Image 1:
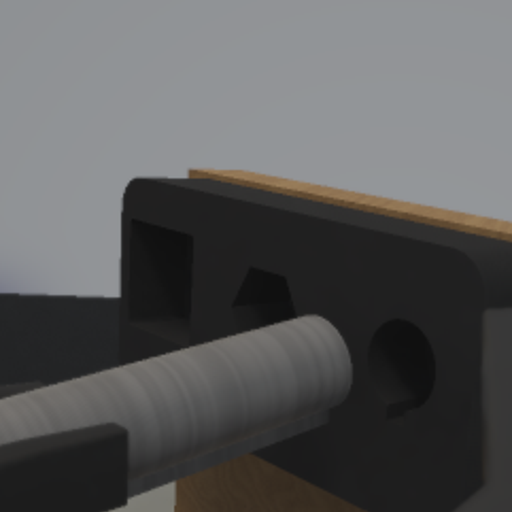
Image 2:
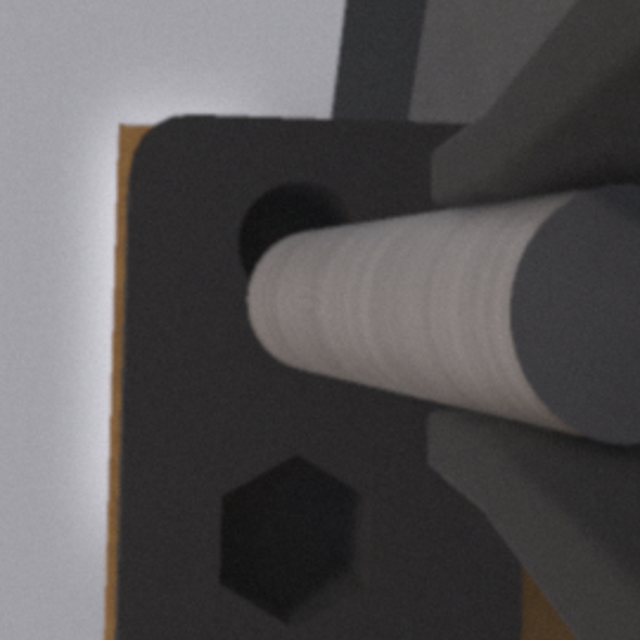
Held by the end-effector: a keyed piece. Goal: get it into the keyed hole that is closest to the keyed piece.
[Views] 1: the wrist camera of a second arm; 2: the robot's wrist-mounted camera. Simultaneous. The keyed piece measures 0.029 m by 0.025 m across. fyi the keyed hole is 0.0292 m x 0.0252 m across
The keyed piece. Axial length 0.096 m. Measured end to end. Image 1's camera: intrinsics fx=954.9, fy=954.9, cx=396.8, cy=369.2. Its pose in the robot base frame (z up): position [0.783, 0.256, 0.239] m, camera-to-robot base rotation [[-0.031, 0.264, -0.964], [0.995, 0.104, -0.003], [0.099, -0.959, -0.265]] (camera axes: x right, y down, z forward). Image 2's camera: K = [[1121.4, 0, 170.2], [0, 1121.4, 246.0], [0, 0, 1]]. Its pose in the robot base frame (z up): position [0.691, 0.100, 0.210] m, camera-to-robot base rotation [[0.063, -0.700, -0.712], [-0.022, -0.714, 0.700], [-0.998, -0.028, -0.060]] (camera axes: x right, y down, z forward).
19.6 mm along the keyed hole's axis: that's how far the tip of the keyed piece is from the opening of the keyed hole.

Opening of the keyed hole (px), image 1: (400, 365)
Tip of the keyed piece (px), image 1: (319, 361)
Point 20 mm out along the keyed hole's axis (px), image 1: (347, 375)
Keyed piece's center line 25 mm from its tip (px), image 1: (242, 386)
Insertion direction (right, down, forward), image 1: [0.69, -0.13, 0.72]
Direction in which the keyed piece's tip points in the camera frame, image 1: [0.70, -0.25, 0.67]
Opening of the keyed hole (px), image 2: (301, 244)
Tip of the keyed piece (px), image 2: (315, 300)
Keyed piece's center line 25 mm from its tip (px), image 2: (364, 302)
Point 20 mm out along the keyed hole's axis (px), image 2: (320, 239)
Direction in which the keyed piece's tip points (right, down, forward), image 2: [-0.19, 0.03, 0.98]
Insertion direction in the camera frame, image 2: [-0.06, 0.05, 1.00]
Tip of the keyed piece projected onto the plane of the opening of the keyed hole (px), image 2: (296, 300)
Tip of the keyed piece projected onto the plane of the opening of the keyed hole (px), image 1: (371, 352)

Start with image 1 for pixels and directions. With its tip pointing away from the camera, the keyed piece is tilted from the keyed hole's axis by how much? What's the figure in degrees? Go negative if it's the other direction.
-3

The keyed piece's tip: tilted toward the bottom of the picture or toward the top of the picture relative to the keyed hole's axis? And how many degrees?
7 deg up

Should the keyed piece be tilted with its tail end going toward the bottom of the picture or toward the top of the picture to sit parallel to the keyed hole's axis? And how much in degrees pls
7 deg up

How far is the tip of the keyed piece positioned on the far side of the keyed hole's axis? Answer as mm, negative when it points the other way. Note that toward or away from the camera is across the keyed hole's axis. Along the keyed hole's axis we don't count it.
10.1

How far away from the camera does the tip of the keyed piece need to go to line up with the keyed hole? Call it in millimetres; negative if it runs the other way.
-10.1
